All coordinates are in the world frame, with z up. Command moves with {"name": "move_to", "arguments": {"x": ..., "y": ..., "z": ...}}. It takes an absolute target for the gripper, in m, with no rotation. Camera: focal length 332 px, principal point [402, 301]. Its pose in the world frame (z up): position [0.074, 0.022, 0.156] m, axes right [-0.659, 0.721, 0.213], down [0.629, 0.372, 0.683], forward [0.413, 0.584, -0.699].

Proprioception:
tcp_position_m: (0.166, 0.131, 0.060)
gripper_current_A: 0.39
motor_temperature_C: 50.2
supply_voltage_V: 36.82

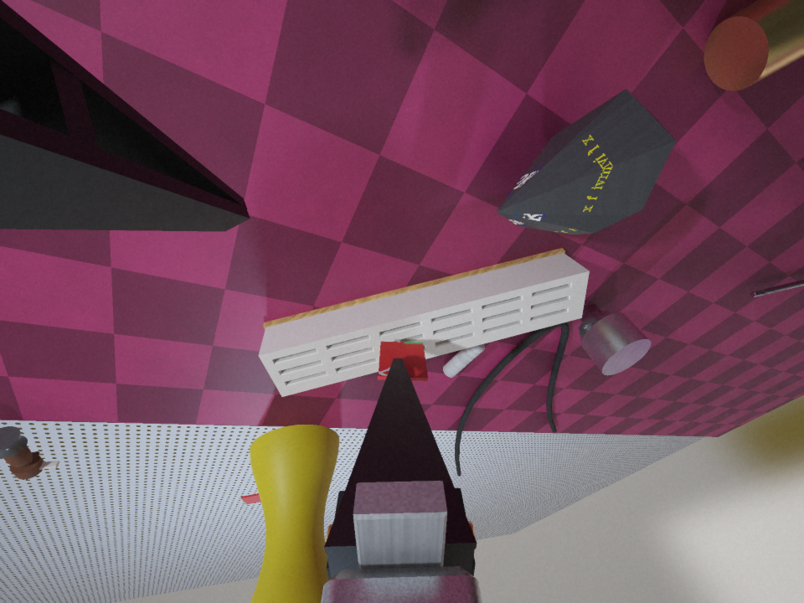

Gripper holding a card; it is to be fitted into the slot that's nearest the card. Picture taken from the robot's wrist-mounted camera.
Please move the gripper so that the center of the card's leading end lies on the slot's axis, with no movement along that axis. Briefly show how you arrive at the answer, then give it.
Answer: Now at (0.166, 0.131, 0.060)
Move by (-0.003, -0.001, -0.001)
x: 0.166 - 0.003 = 0.163
y: 0.131 - 0.001 = 0.130
z: 0.060 - 0.001 = 0.059
Answer: {"name": "move_to", "arguments": {"x": 0.163, "y": 0.130, "z": 0.059}}
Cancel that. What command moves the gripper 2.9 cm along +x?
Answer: {"name": "move_to", "arguments": {"x": 0.195, "y": 0.131, "z": 0.060}}
